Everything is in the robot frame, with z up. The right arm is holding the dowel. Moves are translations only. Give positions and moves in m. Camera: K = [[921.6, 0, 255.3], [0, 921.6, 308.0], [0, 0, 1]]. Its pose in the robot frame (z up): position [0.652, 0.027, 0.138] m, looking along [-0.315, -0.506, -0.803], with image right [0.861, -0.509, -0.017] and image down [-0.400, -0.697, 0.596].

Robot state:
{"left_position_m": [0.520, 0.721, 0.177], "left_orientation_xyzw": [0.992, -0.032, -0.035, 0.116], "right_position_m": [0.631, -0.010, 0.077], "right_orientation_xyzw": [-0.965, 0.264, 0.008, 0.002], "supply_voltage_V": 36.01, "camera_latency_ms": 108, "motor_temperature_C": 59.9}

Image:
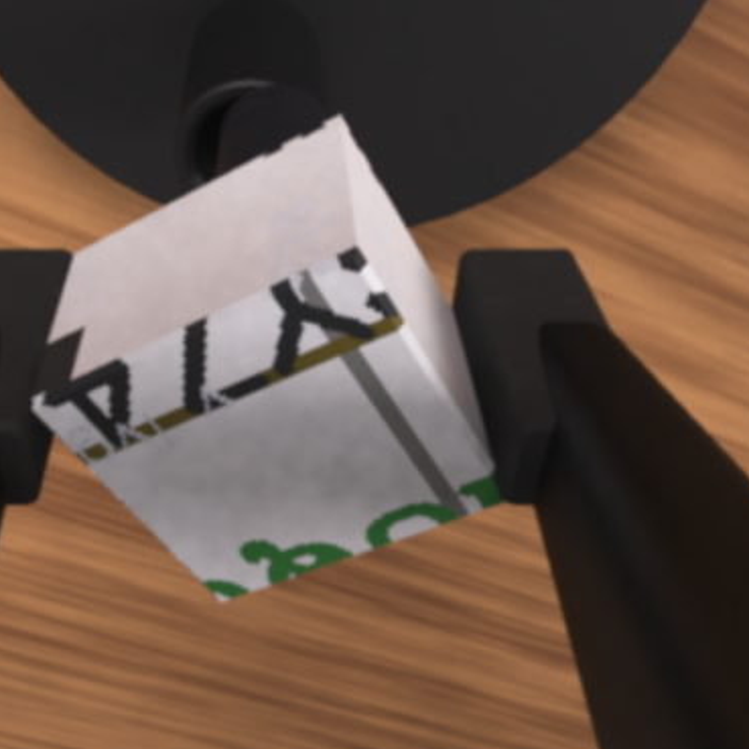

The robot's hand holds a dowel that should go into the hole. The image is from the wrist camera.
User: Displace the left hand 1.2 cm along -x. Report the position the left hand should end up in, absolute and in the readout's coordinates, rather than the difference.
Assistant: [0.508, 0.721, 0.177]
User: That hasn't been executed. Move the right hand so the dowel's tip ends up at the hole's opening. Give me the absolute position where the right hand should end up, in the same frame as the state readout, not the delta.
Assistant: [0.627, -0.011, 0.076]
